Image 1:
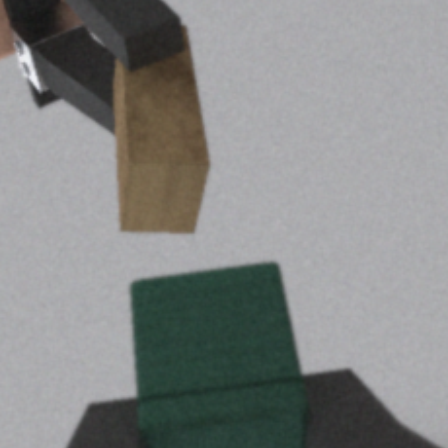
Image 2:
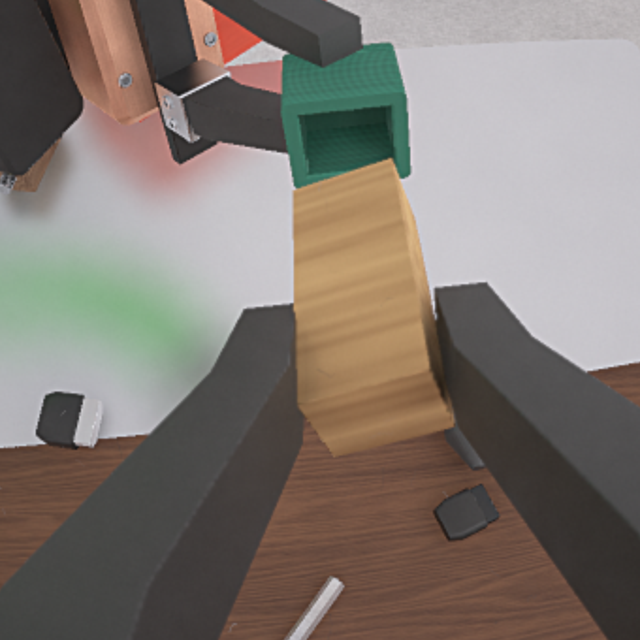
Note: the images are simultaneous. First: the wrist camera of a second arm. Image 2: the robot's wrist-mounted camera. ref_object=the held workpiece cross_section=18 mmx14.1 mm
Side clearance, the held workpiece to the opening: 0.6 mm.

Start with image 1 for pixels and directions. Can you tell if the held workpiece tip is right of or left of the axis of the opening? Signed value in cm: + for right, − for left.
-0.54
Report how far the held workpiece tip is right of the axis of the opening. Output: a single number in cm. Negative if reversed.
-0.54
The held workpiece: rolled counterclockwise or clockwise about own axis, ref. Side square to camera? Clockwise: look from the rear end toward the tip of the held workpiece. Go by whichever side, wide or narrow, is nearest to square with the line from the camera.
counterclockwise
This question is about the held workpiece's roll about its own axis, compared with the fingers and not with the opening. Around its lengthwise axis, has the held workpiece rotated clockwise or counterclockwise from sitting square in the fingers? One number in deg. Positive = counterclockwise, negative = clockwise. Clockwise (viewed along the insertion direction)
14
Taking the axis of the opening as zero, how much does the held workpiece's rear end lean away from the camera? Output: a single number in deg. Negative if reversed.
0
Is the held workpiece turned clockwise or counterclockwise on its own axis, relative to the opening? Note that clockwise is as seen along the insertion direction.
counterclockwise
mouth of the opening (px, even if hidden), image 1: [210, 321]
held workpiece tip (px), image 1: [163, 199]
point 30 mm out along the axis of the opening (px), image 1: [192, 186]
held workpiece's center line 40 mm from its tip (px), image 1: [150, 70]
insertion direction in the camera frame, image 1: [0.10, 0.84, -0.53]
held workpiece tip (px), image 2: [355, 203]
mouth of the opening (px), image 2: [348, 142]
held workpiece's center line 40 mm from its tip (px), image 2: [375, 385]
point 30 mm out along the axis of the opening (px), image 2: [358, 235]
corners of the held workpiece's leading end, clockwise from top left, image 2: [292, 190], [391, 157], [415, 217], [322, 246]
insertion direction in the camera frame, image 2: [-0.06, -0.69, 0.72]
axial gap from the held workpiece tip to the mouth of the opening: 2.77 cm
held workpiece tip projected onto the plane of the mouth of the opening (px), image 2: [345, 120]
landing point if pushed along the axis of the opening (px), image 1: [176, 326]
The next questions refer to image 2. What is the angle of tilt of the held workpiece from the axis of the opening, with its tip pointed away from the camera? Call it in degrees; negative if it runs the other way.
0
